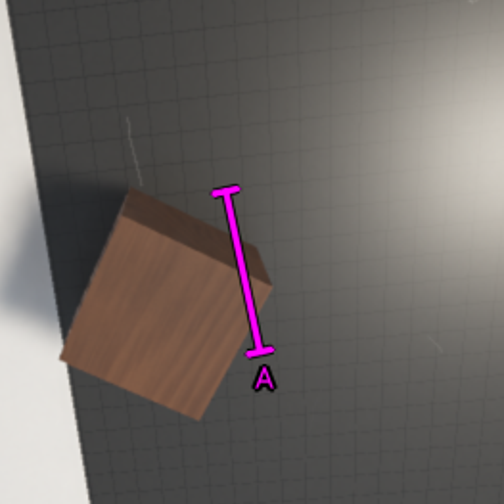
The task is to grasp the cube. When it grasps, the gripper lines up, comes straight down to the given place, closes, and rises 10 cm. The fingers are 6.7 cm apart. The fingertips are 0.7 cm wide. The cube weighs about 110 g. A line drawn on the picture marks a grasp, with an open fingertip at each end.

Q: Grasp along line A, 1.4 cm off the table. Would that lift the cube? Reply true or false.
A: false
